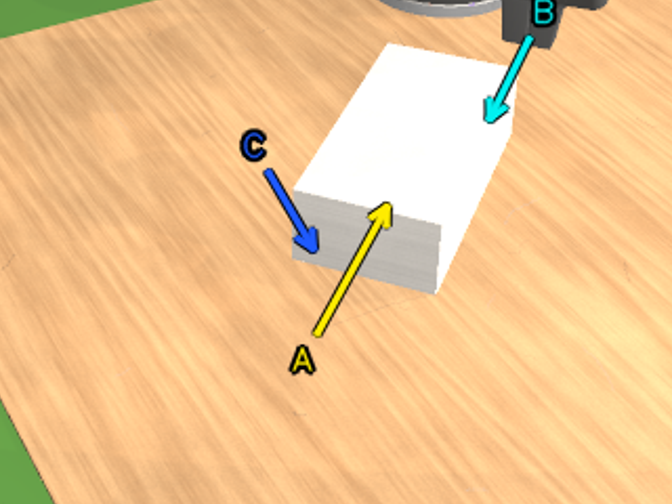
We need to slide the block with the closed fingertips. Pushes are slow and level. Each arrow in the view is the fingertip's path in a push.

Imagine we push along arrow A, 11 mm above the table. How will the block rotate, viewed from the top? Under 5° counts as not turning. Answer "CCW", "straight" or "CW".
straight
